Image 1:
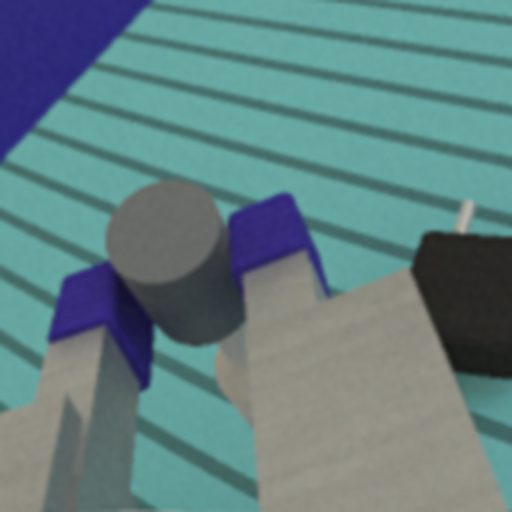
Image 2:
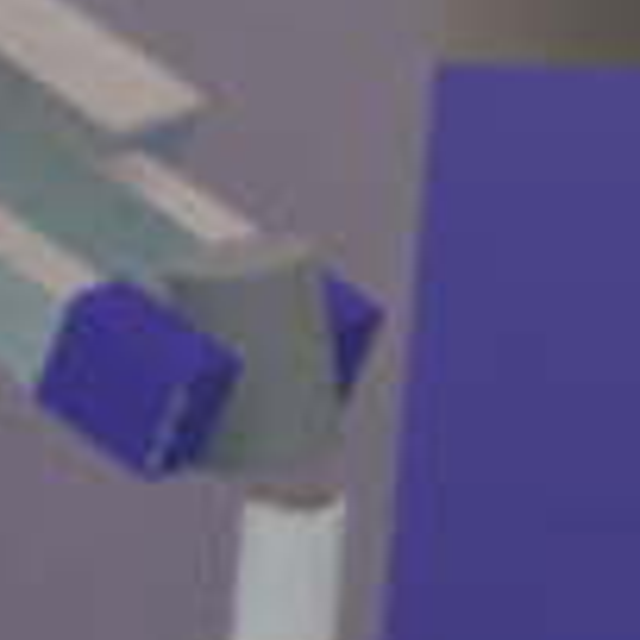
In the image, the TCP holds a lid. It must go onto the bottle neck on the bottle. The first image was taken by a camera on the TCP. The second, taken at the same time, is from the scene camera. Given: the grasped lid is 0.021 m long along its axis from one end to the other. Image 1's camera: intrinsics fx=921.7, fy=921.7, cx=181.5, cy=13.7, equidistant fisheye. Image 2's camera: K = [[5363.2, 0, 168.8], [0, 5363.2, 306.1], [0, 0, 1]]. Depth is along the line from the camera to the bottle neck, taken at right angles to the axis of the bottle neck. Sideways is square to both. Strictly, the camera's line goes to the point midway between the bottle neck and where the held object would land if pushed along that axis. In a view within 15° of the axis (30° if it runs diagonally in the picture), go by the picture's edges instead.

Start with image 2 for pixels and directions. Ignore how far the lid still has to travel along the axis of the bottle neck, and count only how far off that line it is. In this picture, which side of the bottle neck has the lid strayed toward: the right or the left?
It has strayed toward the left.
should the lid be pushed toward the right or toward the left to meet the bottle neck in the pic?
toward the right
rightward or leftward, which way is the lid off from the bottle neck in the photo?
leftward
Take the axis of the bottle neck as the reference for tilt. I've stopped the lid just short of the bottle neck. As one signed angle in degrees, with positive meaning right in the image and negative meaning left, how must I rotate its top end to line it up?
12°
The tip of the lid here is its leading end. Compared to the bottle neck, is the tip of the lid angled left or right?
Right.
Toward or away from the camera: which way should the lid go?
Toward the camera
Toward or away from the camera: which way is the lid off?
Away from the camera
